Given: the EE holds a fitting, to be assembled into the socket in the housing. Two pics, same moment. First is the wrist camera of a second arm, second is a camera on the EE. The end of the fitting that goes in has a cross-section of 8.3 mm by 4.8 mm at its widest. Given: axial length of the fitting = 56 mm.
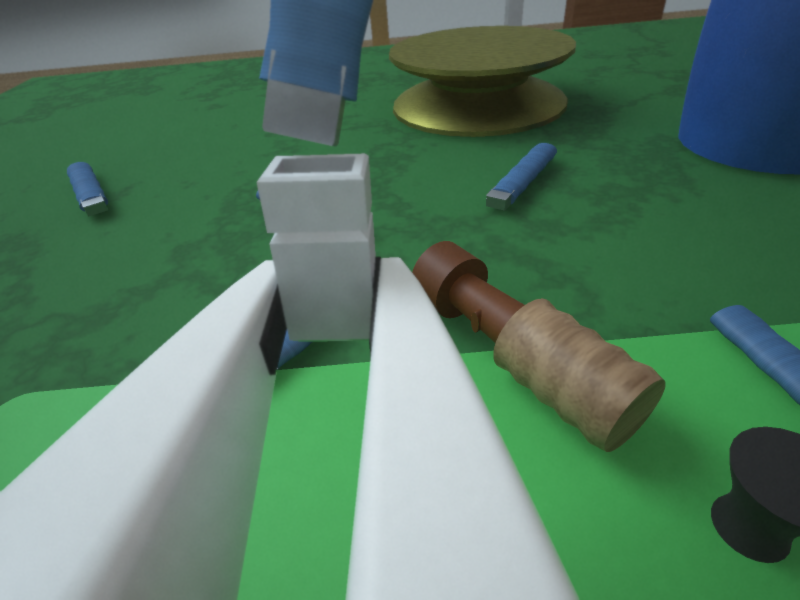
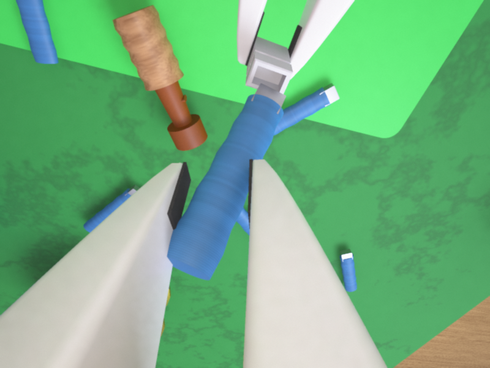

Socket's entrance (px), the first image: (315, 164)
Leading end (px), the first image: (301, 139)
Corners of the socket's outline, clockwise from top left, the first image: (282, 158), (355, 156), (351, 171), (272, 173)
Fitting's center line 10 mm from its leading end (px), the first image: (314, 48)
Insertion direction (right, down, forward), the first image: [0.03, 0.83, 0.56]
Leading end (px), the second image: (270, 95)
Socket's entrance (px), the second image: (268, 79)
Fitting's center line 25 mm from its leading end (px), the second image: (241, 155)
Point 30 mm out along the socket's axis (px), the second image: (272, 135)
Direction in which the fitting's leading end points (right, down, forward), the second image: [0.34, -0.76, 0.55]
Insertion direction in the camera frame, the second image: [0.03, -0.67, 0.74]
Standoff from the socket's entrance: 2 mm
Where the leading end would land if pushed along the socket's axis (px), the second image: (270, 92)
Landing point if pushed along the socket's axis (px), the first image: (304, 156)
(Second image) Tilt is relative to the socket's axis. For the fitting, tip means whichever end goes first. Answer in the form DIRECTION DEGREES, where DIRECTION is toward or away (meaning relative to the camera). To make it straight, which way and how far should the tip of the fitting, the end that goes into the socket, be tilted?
away 10
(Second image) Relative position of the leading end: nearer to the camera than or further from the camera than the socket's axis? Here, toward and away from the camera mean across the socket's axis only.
Further
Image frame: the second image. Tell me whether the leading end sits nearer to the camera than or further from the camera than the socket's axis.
Further
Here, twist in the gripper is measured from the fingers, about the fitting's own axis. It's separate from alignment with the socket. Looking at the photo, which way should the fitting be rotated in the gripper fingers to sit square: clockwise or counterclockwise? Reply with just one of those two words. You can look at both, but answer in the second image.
counterclockwise
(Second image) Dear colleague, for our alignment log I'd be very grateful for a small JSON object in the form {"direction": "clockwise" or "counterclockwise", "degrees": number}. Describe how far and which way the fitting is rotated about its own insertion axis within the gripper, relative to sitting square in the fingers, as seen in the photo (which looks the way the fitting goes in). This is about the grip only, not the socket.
{"direction": "clockwise", "degrees": 21}
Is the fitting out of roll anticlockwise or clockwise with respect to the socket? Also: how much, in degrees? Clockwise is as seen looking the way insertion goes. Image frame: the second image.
0°
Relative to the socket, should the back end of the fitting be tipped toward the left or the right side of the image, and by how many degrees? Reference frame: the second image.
Toward the right side, 20 degrees
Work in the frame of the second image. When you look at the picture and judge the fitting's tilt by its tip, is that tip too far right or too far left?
The tip is too far right.
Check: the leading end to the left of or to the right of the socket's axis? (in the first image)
Left
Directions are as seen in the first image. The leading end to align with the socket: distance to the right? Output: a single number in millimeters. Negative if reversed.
1
